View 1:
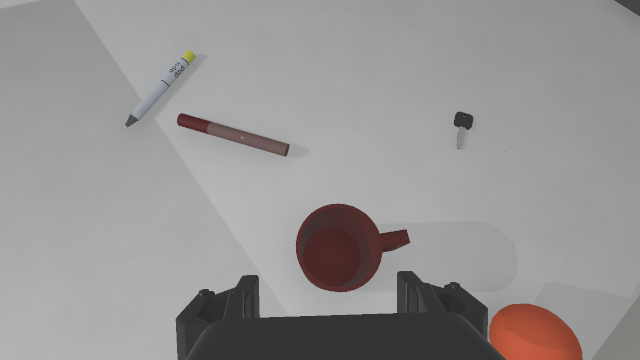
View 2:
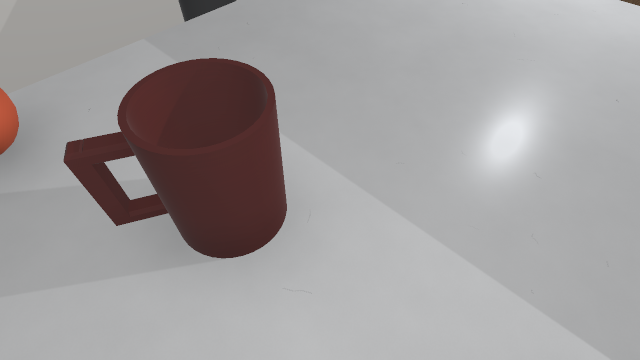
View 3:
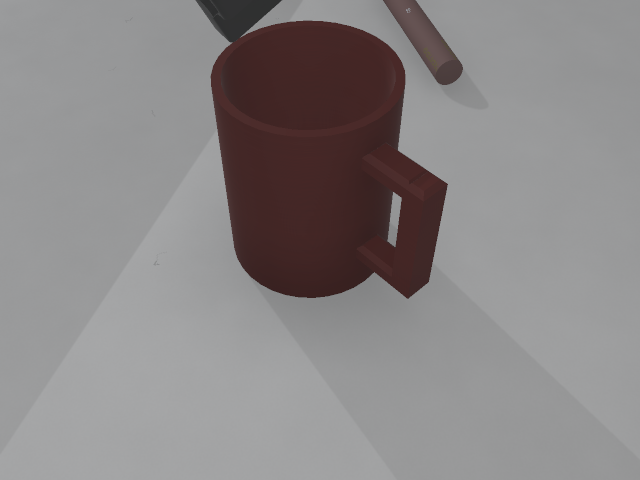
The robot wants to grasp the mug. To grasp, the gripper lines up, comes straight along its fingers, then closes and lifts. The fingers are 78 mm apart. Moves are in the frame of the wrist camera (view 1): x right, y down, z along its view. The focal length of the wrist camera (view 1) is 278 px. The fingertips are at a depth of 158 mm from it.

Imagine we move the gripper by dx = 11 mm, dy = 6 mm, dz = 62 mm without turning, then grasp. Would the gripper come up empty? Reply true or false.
false

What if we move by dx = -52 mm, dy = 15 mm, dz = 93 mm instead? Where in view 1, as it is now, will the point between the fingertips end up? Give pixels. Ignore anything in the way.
[267, 268]

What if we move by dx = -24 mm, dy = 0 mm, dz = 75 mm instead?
[296, 257]

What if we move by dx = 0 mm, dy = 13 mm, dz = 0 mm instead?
[328, 317]

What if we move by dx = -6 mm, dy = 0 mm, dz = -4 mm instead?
[318, 298]

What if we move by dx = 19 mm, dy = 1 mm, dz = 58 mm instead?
[351, 265]

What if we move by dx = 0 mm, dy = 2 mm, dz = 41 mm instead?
[326, 273]

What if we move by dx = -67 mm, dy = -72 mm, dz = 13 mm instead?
[219, 168]

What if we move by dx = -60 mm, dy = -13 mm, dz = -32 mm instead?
[199, 294]
